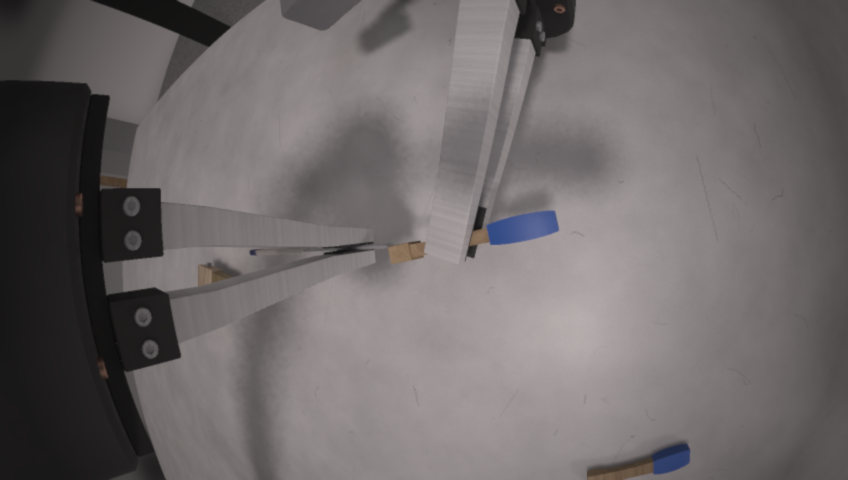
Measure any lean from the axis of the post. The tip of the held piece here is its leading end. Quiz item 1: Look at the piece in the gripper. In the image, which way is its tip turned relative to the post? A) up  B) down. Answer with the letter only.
B
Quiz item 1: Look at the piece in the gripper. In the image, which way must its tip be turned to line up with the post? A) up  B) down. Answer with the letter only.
A
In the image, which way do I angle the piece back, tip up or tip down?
Tip up
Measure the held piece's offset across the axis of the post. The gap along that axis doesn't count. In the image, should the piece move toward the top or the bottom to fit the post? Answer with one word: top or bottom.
top
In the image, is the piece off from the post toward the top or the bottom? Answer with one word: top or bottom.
bottom
